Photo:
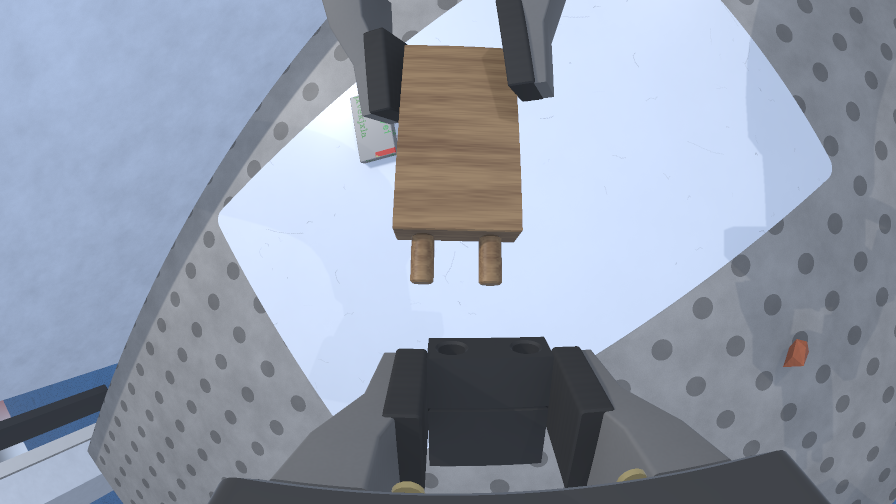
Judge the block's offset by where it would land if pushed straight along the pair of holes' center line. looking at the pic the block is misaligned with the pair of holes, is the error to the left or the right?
to the left
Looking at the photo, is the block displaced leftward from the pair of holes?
Yes
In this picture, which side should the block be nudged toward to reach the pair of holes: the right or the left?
It should be nudged toward the right.
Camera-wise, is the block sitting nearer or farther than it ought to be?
farther
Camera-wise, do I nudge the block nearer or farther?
nearer
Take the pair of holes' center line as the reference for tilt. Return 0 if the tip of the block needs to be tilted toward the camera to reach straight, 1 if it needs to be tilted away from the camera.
1
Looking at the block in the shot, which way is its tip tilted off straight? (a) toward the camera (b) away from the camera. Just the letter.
a
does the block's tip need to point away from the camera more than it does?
yes
